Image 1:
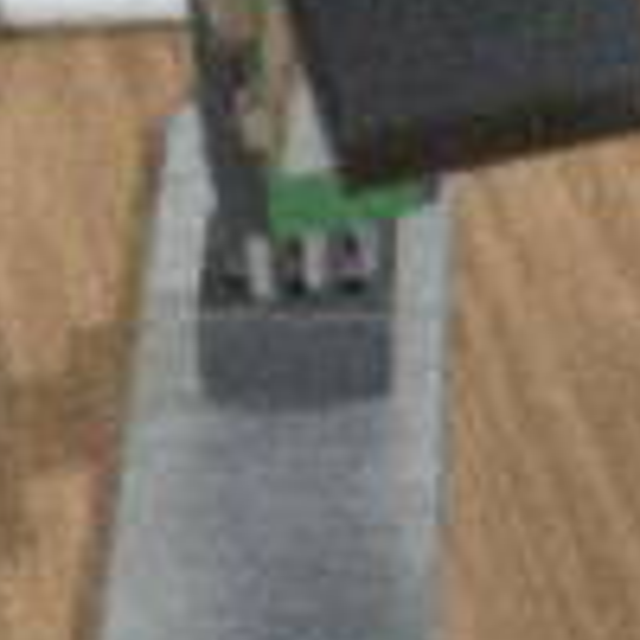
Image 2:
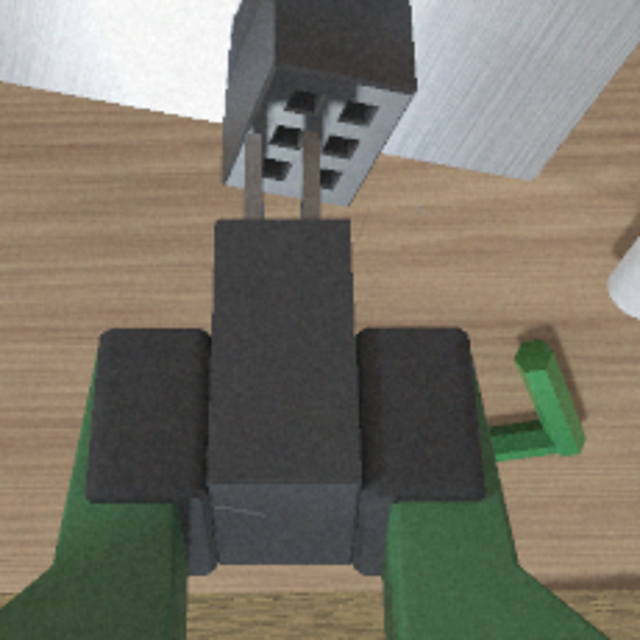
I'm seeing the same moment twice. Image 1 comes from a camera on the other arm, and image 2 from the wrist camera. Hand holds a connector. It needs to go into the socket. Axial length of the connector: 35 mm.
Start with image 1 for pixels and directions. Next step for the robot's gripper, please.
Twist the connector 17° clockwise, as seen from its tail end. Move the connector 0.9 mm to the left and 2.9 mm away from the viewer. Then slide it straight in.
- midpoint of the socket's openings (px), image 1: (298, 260)
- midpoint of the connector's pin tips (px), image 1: (308, 259)
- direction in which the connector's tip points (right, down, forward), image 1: [-0.02, 0.72, 0.69]
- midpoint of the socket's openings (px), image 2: (314, 142)
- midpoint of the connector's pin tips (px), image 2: (282, 173)
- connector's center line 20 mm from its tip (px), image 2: (283, 360)
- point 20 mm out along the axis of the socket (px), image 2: (317, 325)
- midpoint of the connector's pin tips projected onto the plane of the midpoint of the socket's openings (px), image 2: (282, 144)
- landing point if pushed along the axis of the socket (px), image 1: (309, 283)
